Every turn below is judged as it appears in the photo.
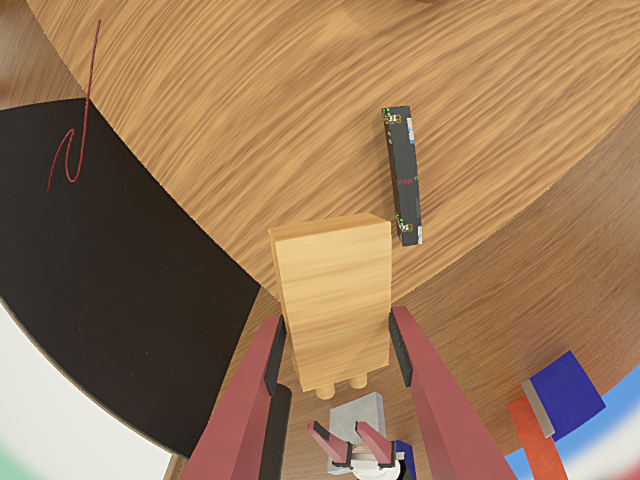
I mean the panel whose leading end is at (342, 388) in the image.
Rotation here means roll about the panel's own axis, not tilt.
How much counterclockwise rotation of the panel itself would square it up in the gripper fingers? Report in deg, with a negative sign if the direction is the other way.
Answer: -19
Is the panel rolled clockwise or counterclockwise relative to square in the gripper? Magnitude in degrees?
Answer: Counterclockwise, 19 degrees
